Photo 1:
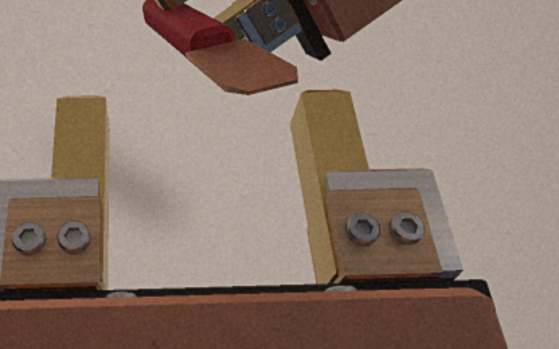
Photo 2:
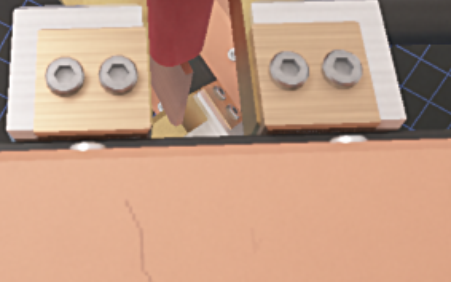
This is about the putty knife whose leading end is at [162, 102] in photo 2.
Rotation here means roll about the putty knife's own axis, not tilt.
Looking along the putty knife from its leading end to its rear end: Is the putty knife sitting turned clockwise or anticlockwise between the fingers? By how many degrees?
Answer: 23 degrees clockwise
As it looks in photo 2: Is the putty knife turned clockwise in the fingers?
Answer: no
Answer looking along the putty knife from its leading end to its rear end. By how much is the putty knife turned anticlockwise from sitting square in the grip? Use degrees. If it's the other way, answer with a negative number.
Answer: -23
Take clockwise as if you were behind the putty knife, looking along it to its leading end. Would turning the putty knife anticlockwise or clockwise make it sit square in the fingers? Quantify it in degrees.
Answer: 23 degrees clockwise
